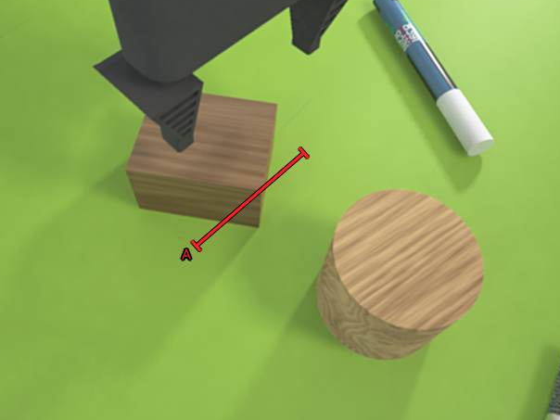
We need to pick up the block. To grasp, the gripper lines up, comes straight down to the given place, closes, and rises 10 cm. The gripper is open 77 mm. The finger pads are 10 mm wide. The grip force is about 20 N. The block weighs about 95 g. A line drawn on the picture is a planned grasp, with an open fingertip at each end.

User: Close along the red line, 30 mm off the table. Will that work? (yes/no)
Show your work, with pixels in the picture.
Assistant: Open fingertips: (196, 245) and (303, 152)
Way in: clear.
The fingers overlap it by 11 mm from their tips.
They meet a corner or a slope.
That's too steep for friction to hold.
Answer: no
